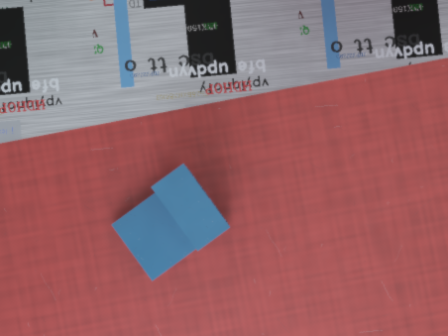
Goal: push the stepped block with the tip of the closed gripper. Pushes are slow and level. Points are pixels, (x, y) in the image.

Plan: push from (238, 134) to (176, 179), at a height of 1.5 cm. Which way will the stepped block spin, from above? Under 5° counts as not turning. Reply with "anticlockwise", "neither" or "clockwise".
anticlockwise
